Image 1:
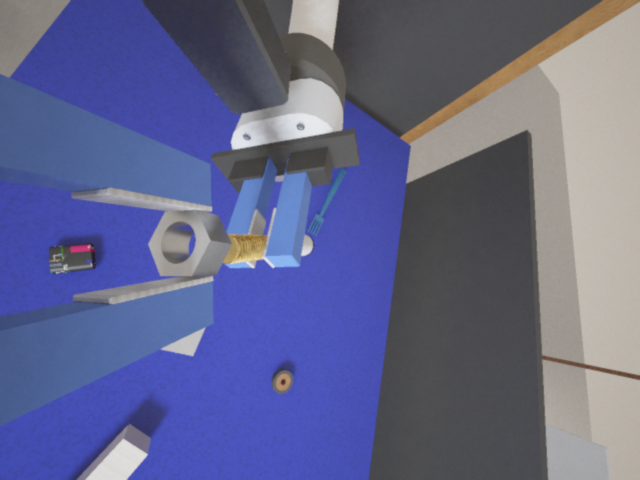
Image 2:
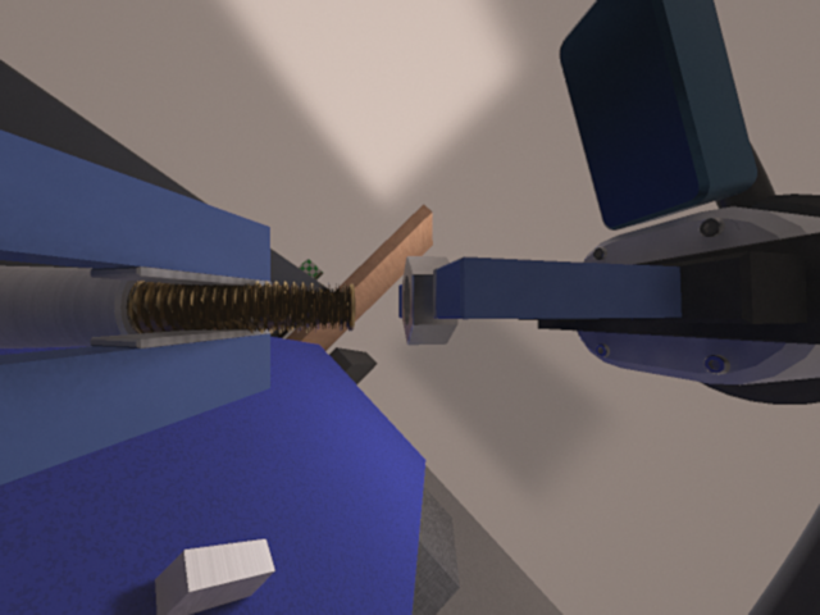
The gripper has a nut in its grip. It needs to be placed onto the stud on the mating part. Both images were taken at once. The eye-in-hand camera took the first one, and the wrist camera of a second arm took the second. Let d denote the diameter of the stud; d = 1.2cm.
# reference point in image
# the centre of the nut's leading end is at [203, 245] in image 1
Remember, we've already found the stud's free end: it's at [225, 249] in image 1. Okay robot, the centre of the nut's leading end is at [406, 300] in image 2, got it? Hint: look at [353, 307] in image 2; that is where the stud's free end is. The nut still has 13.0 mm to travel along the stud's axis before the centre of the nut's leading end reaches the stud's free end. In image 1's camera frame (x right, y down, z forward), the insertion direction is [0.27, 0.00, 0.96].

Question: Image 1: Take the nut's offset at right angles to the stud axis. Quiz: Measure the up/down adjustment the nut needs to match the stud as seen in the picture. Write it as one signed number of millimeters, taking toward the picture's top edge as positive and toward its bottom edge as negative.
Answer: -1.5 mm
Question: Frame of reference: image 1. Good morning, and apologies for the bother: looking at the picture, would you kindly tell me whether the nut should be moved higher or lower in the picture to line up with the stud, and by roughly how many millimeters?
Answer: Lower, by 1.5 mm
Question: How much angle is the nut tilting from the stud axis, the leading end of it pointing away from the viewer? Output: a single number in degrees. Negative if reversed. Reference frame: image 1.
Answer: 0
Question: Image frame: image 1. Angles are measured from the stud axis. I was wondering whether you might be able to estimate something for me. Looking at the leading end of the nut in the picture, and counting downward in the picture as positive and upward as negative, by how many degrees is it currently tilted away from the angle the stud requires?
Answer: +7°
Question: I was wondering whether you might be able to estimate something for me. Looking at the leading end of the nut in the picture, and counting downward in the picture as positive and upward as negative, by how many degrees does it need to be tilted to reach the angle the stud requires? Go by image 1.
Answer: -7°
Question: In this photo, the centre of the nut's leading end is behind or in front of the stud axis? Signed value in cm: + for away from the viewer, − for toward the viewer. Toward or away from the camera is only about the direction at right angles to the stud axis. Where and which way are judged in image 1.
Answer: -0.17
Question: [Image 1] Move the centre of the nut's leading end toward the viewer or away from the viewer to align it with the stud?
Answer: Away
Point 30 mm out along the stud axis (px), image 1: [151, 253]
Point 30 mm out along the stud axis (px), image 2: [466, 307]
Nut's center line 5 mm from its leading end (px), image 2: [426, 300]
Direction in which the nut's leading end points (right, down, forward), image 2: [-0.99, 0.01, -0.14]
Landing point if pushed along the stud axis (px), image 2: [353, 300]
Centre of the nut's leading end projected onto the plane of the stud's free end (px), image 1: [228, 245]
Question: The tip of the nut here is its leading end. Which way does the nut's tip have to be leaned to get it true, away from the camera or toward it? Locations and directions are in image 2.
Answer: Toward
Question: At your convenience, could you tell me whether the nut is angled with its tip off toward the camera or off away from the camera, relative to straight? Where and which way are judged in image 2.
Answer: Away
